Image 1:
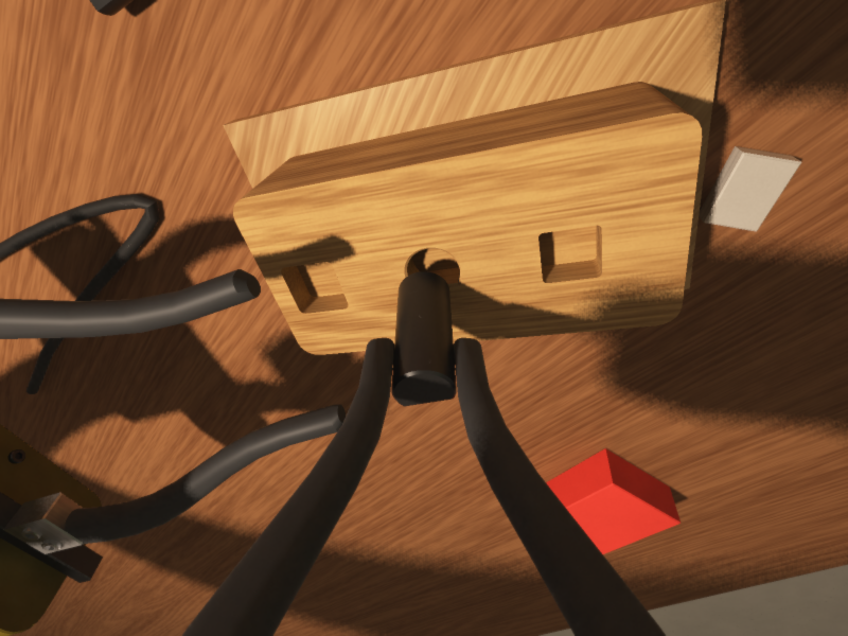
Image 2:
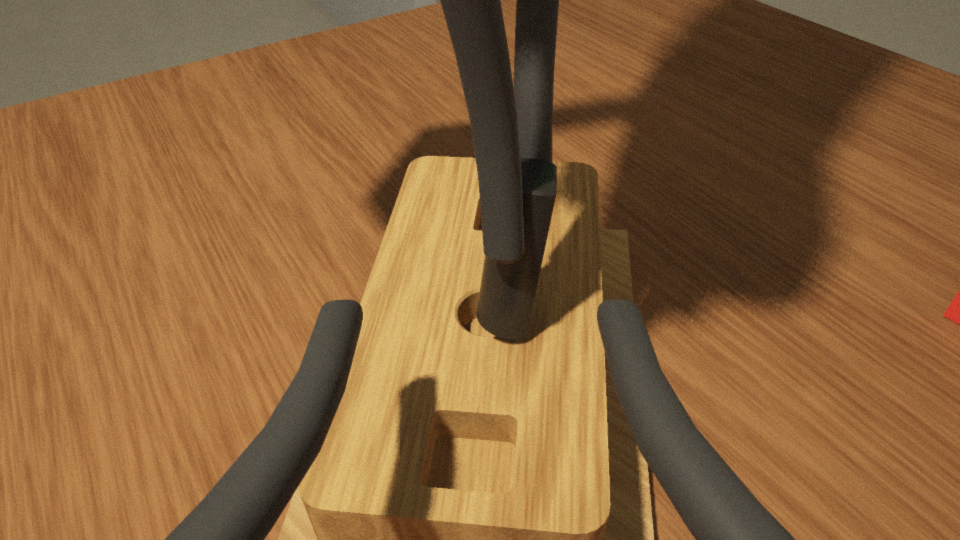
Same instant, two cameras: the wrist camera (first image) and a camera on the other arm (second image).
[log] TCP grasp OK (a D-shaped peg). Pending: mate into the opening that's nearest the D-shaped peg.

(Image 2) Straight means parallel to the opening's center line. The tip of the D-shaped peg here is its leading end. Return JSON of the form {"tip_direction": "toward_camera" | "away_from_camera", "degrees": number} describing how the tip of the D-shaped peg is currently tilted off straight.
{"tip_direction": "toward_camera", "degrees": 6}

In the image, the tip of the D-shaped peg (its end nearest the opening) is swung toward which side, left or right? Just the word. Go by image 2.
left

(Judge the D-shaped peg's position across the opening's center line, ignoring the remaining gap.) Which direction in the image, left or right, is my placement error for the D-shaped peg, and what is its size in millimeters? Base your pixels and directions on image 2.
Right, 4.4 mm

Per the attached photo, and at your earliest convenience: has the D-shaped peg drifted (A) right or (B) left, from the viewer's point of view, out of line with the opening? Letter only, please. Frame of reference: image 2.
A

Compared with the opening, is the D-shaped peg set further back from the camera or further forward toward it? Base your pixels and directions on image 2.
Further forward

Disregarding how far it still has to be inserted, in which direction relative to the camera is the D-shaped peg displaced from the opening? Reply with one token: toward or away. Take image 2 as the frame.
toward
